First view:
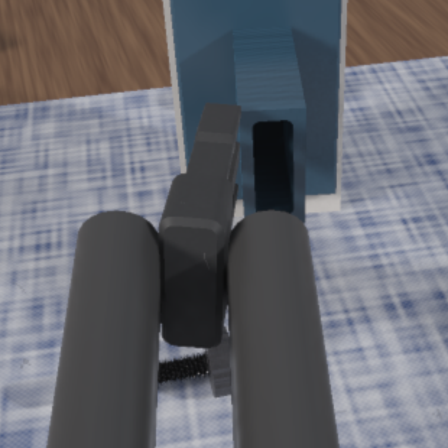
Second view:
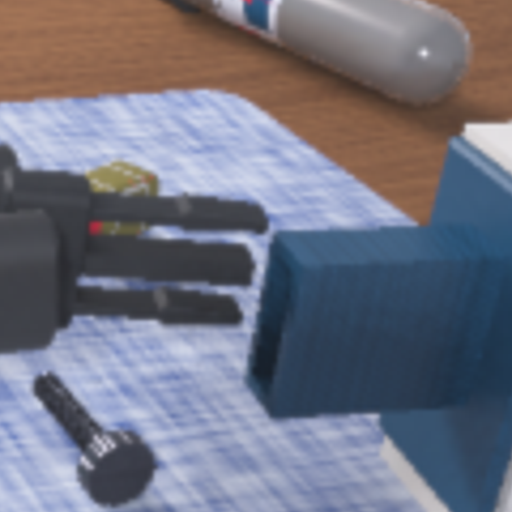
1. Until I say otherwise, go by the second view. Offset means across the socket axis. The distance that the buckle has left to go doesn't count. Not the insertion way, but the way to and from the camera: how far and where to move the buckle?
6.0 mm closer to the camera

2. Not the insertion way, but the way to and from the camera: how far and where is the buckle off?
6.0 mm too far from the camera

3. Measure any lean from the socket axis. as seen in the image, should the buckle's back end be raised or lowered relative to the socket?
it should be lowered.

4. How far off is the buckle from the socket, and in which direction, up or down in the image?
10.4 mm up

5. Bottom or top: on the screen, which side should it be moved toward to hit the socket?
bottom

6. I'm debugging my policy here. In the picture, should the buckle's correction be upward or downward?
Downward

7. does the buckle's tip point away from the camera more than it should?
no

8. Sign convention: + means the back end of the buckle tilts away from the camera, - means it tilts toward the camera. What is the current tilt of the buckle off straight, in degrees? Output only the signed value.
+5

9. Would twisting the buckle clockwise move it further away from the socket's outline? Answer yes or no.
Yes
